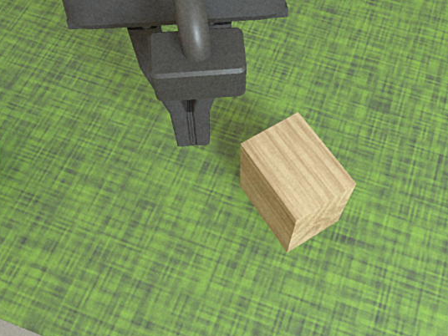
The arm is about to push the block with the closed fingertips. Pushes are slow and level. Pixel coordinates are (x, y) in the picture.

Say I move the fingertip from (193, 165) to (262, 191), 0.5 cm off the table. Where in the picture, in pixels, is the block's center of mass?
(292, 184)

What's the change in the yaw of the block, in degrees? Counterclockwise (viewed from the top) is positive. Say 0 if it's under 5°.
0
